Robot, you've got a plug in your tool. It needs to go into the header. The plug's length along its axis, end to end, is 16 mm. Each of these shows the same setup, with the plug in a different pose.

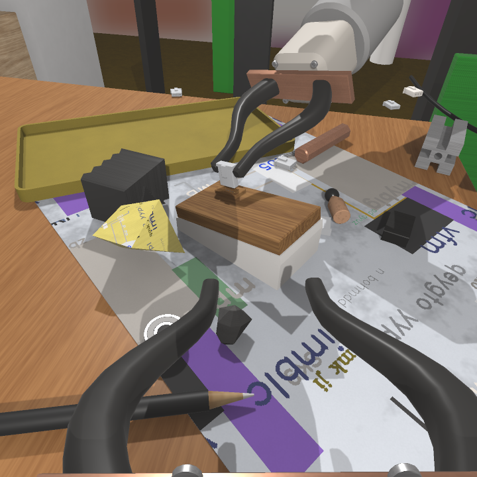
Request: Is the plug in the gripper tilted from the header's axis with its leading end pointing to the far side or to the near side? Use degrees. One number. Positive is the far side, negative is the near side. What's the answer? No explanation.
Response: 0

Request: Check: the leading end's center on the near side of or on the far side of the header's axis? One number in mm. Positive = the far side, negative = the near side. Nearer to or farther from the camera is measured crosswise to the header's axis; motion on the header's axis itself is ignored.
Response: 0.0

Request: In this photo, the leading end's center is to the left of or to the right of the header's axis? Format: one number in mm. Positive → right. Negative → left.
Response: 0.0

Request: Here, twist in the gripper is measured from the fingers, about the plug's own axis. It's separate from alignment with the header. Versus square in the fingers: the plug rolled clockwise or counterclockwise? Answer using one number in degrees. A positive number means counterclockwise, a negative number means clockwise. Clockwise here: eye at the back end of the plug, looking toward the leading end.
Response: 0

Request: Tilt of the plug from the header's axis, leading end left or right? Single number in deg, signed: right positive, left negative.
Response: 0

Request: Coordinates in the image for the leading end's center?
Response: [229, 185]

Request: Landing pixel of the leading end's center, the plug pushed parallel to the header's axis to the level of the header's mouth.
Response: [229, 189]

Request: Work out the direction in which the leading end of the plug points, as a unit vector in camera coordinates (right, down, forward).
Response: [0.12, 0.83, 0.54]

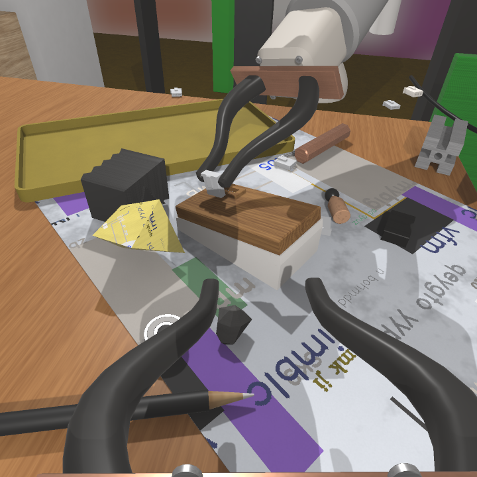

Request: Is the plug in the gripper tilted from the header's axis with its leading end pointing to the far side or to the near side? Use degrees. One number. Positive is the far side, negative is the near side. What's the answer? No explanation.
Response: 3

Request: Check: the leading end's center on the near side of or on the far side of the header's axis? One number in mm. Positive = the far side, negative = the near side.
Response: -9.0

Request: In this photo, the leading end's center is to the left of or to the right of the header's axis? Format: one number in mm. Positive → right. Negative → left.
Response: -9.6

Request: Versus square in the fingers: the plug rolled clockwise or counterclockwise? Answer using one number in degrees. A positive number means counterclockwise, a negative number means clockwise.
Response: 0

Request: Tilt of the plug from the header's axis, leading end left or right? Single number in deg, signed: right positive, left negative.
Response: 4

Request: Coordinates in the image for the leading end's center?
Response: [216, 194]

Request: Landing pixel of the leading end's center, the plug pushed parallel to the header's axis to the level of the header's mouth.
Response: [216, 197]

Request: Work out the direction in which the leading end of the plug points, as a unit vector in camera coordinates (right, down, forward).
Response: [0.18, 0.79, 0.59]

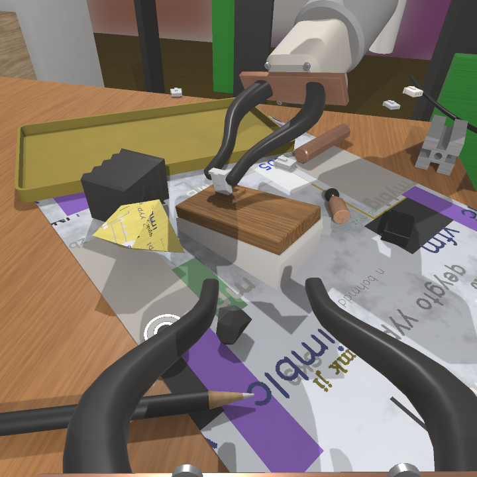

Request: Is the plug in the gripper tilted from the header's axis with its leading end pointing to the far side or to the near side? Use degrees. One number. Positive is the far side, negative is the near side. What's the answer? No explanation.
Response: 4

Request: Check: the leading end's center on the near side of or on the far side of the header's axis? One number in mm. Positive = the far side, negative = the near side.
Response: -3.7

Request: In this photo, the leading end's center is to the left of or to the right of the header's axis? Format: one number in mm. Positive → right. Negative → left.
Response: -4.5

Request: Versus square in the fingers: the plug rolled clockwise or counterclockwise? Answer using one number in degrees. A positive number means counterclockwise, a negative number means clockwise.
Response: 0

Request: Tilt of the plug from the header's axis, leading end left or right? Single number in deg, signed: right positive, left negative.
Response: 4

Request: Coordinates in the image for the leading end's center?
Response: [223, 191]

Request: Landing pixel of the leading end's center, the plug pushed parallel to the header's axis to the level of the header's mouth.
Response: [223, 192]

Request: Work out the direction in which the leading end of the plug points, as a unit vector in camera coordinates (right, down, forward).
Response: [0.18, 0.78, 0.60]
